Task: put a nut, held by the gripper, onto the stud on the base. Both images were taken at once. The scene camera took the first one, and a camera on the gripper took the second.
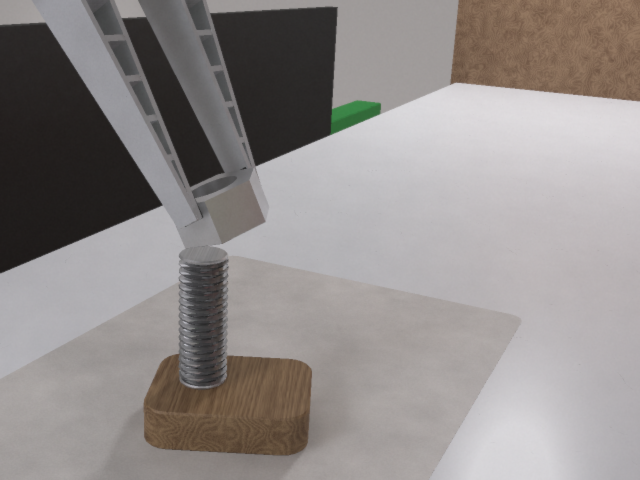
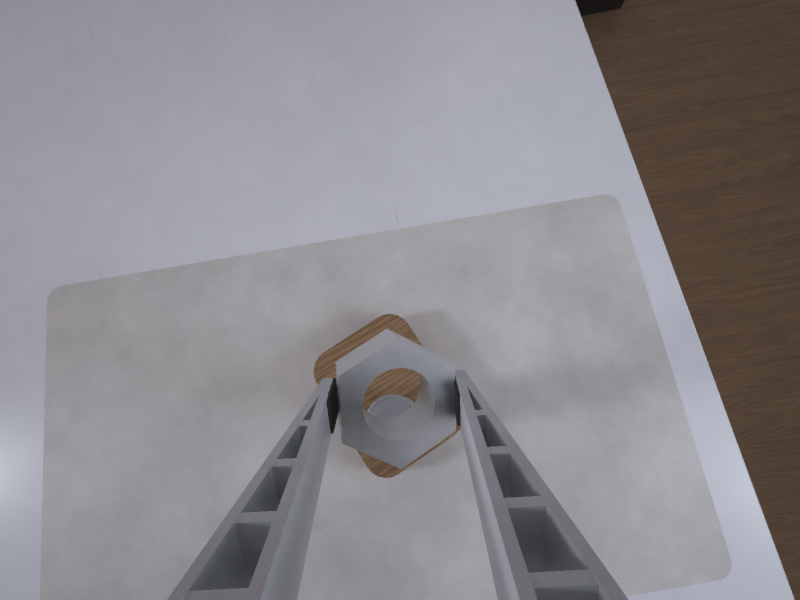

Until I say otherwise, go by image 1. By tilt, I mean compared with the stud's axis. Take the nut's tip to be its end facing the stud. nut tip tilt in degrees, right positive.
22

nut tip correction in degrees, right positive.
-22

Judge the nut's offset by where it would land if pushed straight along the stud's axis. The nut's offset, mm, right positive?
11.2 mm

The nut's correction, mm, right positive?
-11.2 mm

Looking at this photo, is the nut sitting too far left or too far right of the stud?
It's sitting too far right.

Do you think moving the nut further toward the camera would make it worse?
Yes
